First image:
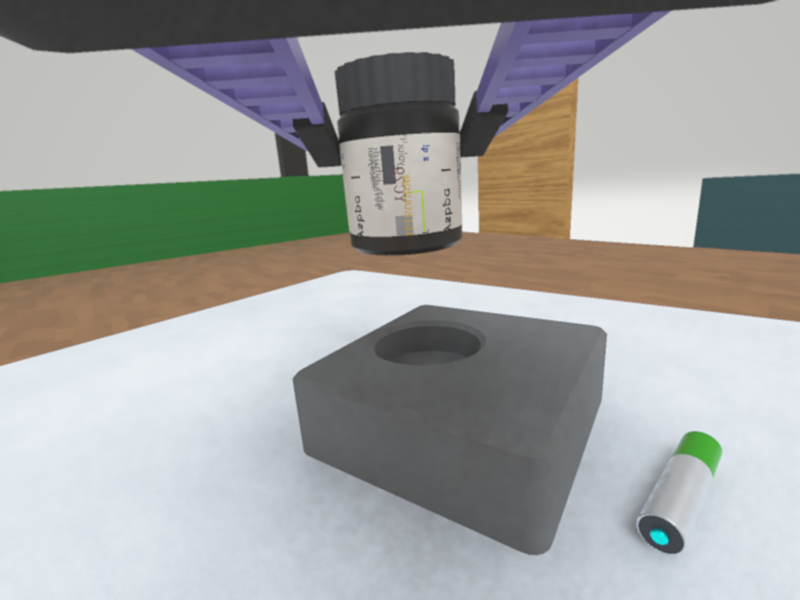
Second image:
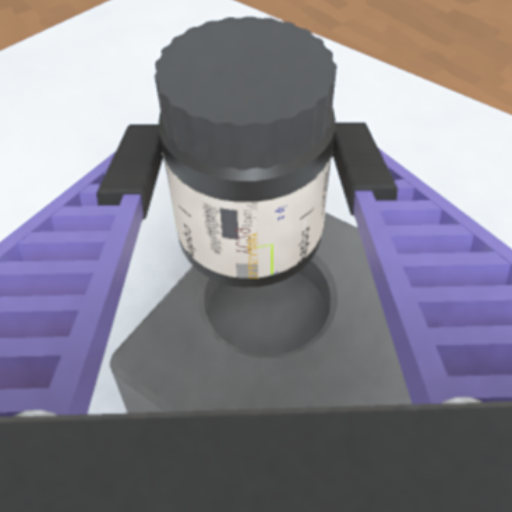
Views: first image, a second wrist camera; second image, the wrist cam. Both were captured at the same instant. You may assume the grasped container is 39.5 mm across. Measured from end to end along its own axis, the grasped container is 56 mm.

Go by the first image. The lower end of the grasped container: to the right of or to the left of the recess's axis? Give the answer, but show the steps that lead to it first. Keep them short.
Lower end at x=407, y=244, recess at x=426, y=339
Gap along the axis ≈ 38.8 mm
Pushed straight in, it lands at x=413, y=345
Its miss has a component of 13.5 px left
Scale that way ≈ 2.57 px/mm
Offset = 13.5 / 2.57 = 5.3 mm
=> Left

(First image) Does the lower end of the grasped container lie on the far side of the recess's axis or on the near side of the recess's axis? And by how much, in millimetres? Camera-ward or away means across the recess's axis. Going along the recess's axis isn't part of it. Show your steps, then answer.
The first image: lower end at x=407, y=244, recess at x=426, y=339
The second image: lower end at x=250, y=228, recess at x=267, y=292
Let g be the gap along the axis, d the offset away from the first image's camera, and s the offset to the right in the first image
s ≈ -5.3 mm
In the first image it looks 34.0 mm out along the axis: 0.93 g + 0.38 d + 0.01 s = 34.0
In the second image it looks 16.9 mm out along the axis: 0.54 g + 0.84 d + 0.01 s = 16.9
Solving: g = 38.5 mm, d = -4.6 mm
=> 4.6 mm to the near side

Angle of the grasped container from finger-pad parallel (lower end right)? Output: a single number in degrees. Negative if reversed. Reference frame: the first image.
1

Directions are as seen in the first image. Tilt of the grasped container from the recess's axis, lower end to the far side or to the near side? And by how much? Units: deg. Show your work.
If it were straight, the grasped container would be seen about 82° from end-on
It's seen about 80° from end-on
Its top leans 82 - 80 = 2° to the near side, so its lower end points to the far side
=> 2 degrees to the far side
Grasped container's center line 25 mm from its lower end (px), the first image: x=401, y=171
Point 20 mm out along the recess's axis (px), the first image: x=424, y=290
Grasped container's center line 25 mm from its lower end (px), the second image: x=248, y=166
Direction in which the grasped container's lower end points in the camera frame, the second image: [-0.01, 0.71, 0.71]
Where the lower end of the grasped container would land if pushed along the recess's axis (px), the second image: x=251, y=305

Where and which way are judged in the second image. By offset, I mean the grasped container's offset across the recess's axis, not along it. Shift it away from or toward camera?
Away

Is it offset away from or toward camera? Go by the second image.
Toward
